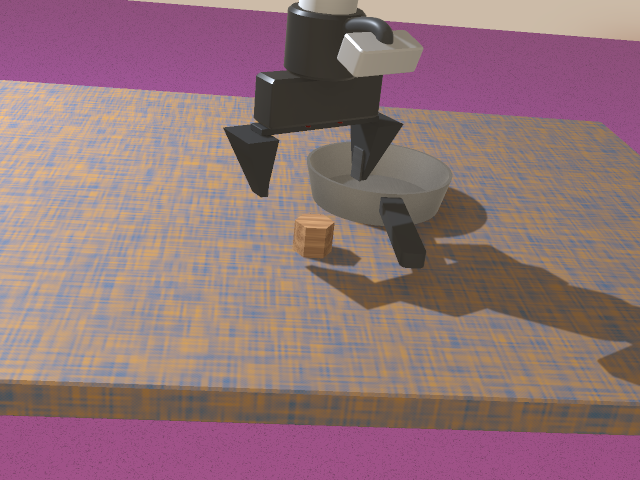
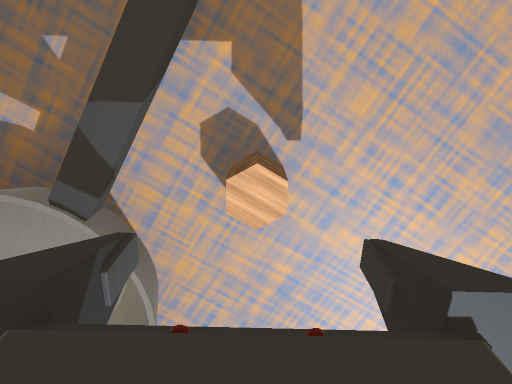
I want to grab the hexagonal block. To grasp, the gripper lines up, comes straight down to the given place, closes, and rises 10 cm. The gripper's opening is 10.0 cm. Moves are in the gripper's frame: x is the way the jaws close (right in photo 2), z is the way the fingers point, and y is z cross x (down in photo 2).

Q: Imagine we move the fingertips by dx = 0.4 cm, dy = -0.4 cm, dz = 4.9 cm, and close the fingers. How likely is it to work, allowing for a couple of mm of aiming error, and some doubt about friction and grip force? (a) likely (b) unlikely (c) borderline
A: a

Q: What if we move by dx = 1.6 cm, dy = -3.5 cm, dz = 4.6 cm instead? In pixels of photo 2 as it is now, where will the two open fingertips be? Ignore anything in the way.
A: (190, 149) and (372, 155)

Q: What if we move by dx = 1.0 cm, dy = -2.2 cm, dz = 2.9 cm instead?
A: (173, 181) and (368, 187)

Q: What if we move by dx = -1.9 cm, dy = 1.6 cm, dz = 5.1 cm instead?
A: (138, 228) and (301, 232)

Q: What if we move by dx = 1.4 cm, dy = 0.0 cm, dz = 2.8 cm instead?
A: (183, 222) and (372, 227)

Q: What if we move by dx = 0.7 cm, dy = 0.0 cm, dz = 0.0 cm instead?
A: (153, 247) and (376, 253)
